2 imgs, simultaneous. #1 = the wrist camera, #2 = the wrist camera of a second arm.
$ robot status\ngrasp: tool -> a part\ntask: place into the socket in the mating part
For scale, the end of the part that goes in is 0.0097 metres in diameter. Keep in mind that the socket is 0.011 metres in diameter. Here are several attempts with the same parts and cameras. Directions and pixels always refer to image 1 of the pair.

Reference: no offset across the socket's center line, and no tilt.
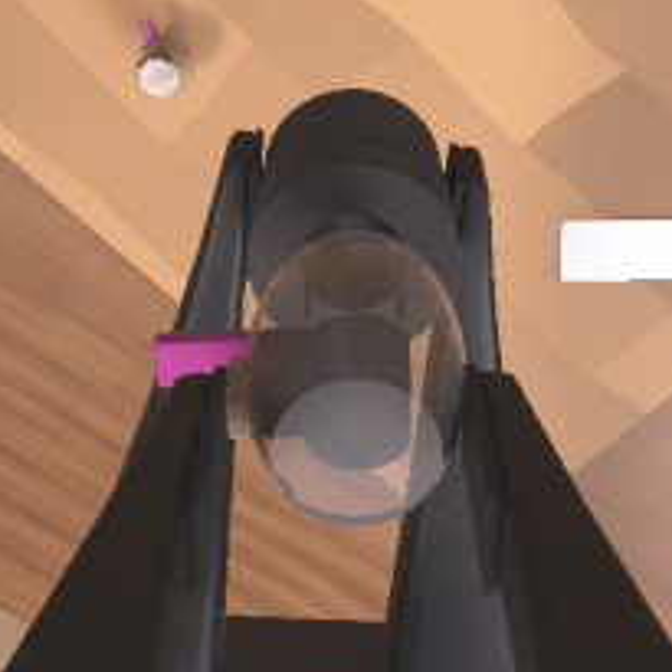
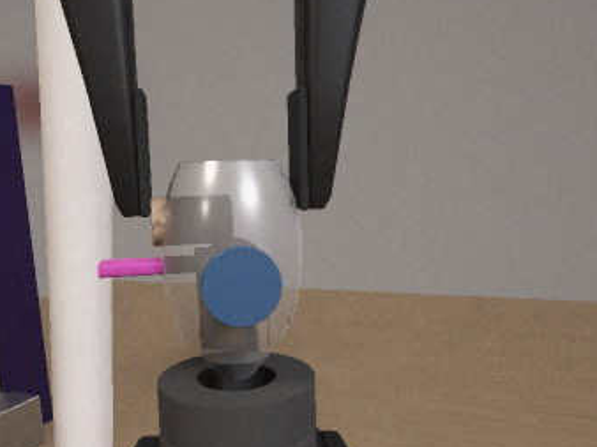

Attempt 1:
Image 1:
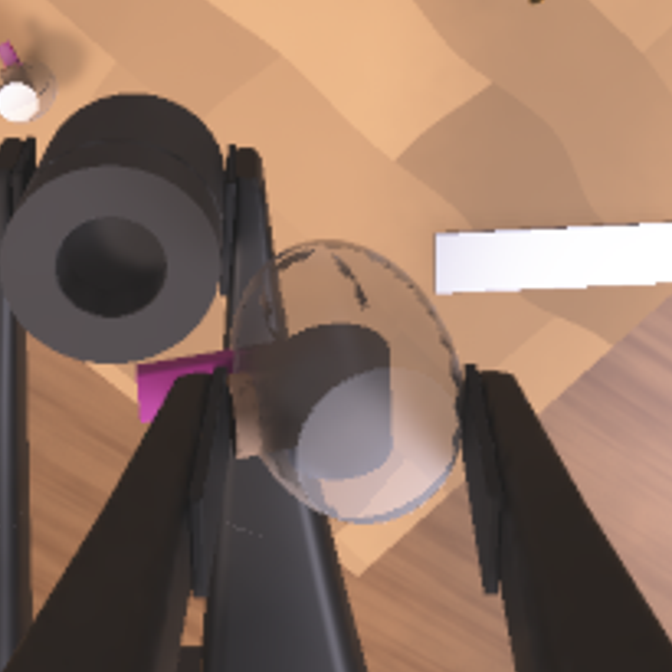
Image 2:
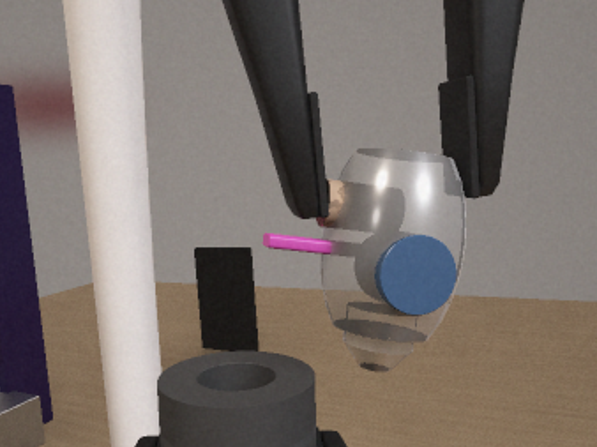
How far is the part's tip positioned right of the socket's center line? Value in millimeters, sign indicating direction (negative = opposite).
+19.4
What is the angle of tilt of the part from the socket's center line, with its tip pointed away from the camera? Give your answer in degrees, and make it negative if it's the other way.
+4
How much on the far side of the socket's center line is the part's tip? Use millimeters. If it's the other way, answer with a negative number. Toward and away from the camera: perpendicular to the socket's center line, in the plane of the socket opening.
+0.1
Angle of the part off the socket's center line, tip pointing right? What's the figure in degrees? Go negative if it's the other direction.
-9
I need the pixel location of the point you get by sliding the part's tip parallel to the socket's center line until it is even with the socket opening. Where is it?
(302, 278)
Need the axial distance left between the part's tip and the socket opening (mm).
0.5 mm

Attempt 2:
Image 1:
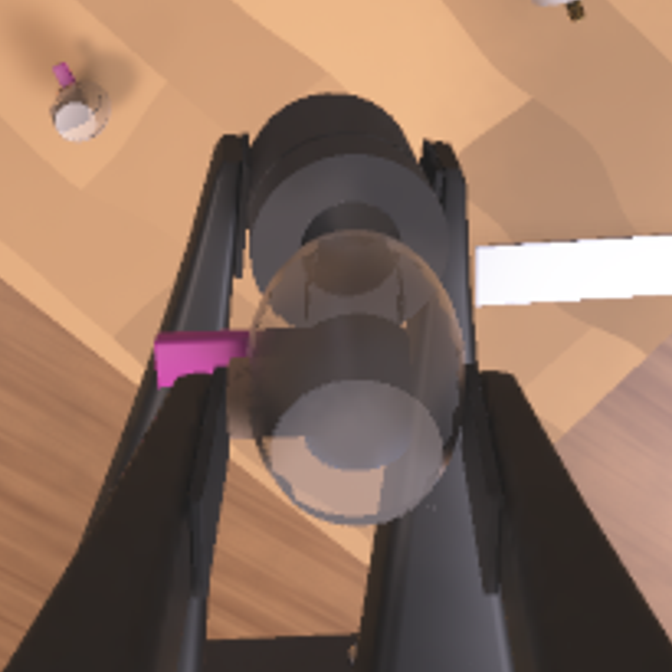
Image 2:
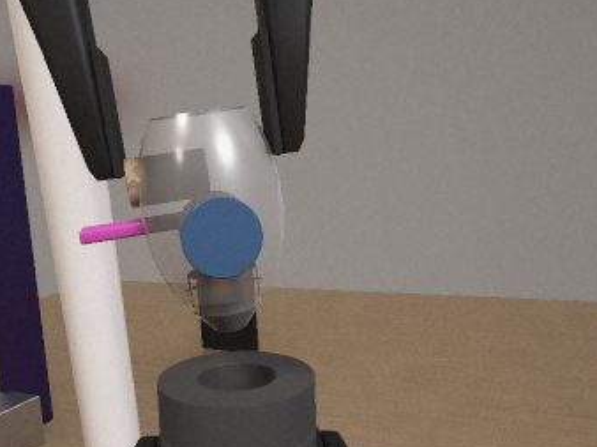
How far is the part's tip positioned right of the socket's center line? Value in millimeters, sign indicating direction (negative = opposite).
-0.1
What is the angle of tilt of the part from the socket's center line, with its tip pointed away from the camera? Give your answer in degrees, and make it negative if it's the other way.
-1
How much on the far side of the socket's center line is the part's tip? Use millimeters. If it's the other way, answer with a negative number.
-1.6
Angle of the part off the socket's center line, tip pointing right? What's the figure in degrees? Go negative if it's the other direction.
+7
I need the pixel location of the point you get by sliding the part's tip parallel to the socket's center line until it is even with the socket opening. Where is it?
(346, 236)
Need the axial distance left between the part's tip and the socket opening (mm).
6.7 mm
